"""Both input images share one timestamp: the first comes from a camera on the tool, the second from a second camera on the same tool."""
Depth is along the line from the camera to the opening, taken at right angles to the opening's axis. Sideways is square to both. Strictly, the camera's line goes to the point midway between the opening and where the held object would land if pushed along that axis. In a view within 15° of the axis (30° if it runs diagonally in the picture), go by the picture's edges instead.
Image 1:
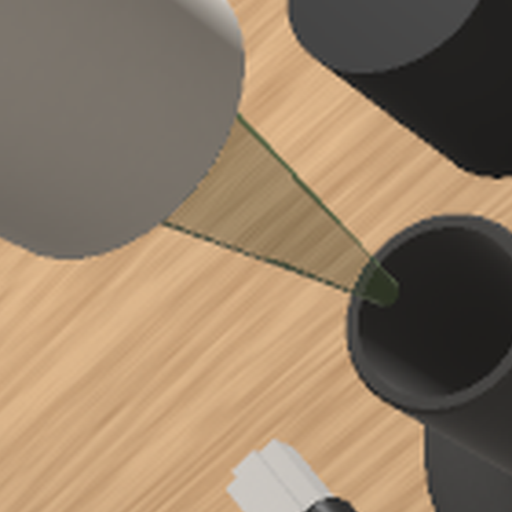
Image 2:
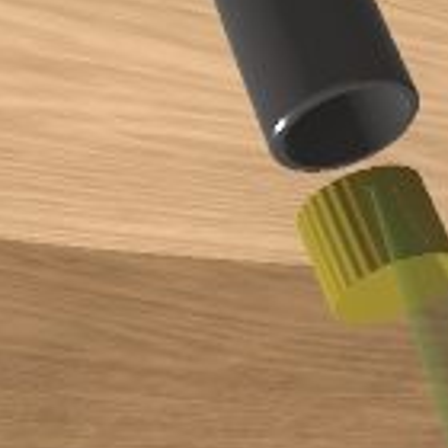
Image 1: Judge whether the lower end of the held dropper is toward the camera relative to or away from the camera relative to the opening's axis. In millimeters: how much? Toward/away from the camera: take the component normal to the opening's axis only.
away, 0.4 mm
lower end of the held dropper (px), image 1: (386, 293)
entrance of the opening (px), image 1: (439, 310)
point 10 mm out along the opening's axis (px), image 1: (385, 271)
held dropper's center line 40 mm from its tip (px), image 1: (76, 90)
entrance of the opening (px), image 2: (346, 128)
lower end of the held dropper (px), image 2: (378, 184)
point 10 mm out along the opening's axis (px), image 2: (379, 203)
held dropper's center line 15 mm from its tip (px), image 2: (432, 301)
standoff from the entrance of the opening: 7.4 mm
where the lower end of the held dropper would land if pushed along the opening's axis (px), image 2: (355, 130)
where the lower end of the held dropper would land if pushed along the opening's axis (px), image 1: (426, 320)
